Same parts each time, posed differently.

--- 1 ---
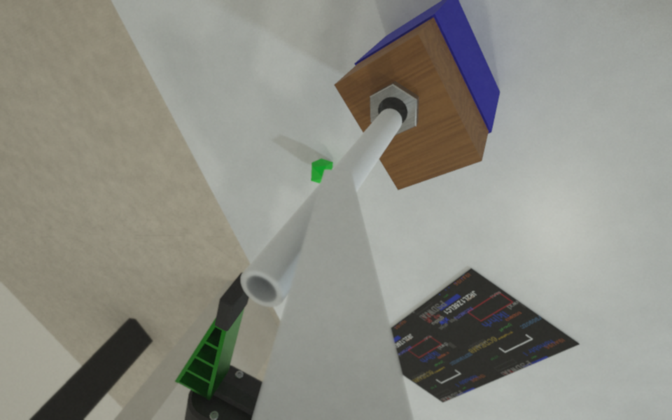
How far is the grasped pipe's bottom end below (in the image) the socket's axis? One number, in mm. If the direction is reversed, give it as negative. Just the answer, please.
3.7
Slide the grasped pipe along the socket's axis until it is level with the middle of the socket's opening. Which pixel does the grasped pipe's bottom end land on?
(390, 119)
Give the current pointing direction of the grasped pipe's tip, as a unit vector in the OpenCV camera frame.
[0.35, -0.50, 0.79]

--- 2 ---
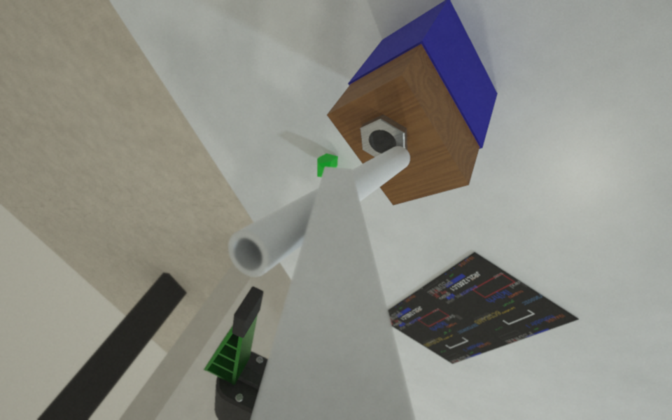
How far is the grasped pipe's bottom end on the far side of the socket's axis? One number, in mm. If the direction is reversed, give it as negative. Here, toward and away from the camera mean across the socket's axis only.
1.2
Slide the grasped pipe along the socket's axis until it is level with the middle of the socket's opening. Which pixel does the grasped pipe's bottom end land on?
(400, 153)
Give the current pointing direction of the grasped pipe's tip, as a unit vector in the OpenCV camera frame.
[0.42, -0.29, 0.86]

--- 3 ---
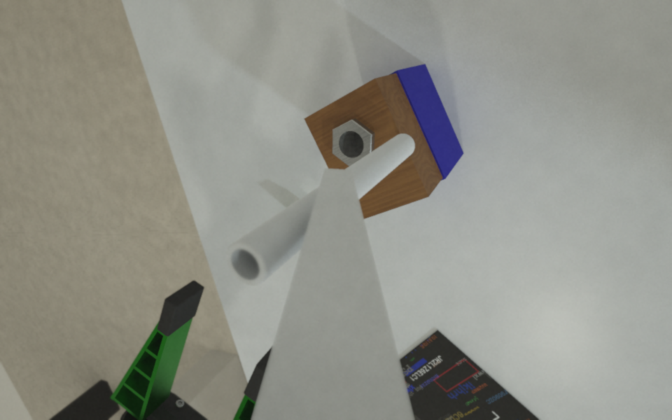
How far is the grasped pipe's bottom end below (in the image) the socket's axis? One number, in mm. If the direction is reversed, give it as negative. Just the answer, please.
-3.5
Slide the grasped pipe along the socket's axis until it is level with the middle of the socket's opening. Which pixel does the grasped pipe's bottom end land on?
(405, 143)
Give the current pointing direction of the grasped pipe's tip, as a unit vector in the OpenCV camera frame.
[0.44, -0.36, 0.82]

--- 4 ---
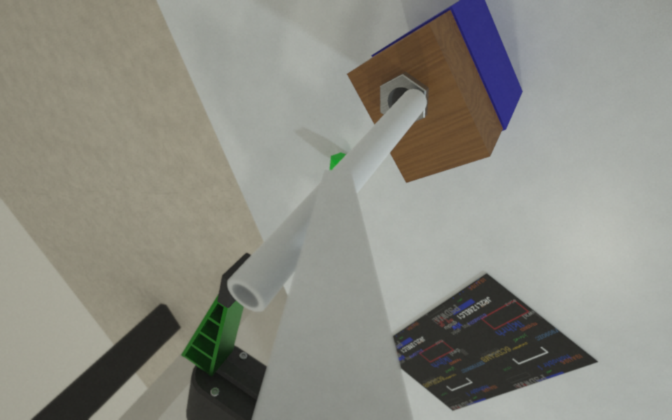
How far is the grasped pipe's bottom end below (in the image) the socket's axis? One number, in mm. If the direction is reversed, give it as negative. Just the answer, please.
-3.4
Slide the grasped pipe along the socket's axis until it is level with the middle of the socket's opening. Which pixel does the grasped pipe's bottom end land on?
(418, 97)
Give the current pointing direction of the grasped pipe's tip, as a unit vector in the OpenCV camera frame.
[0.47, -0.58, 0.67]

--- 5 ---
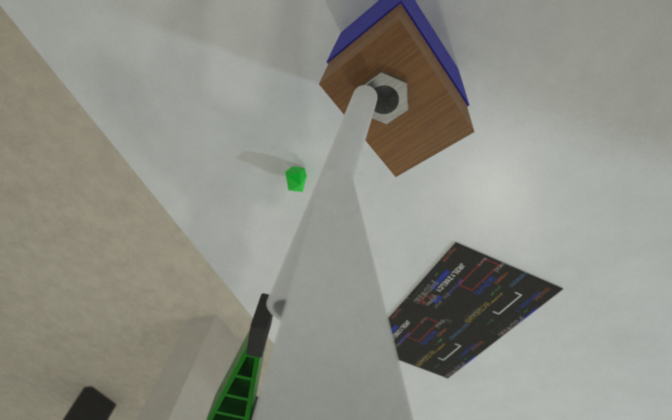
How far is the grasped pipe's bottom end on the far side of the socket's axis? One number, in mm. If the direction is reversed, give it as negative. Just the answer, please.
-1.6
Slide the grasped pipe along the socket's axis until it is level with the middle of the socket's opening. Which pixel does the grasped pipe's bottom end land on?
(365, 93)
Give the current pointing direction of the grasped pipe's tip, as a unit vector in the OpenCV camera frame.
[0.20, -0.63, 0.75]

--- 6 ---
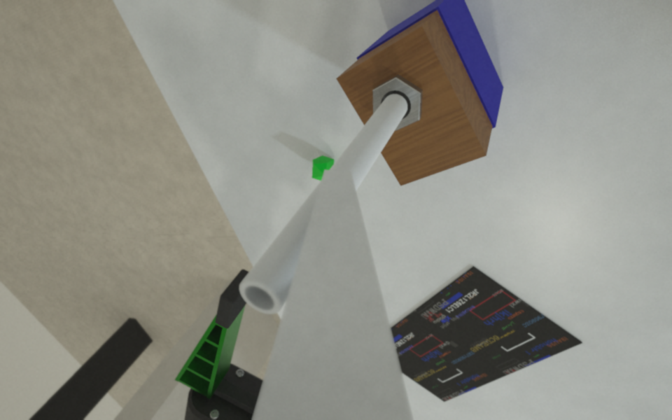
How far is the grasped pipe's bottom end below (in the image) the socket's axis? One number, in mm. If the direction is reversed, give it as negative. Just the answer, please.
0.0
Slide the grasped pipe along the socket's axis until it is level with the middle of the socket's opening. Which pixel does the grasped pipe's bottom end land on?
(395, 105)
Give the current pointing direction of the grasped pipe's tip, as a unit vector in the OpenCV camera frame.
[0.38, -0.57, 0.73]

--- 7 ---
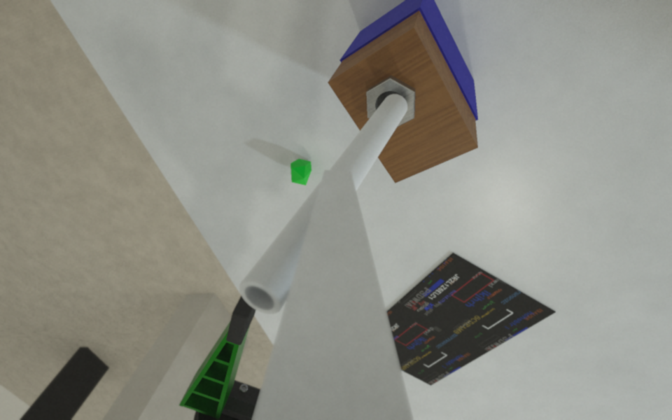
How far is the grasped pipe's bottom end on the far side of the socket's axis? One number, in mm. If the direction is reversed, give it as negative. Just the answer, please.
-2.0
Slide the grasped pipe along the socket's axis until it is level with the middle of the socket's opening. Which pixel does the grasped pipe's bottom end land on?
(396, 102)
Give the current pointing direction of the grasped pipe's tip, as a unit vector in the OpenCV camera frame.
[0.38, -0.57, 0.73]
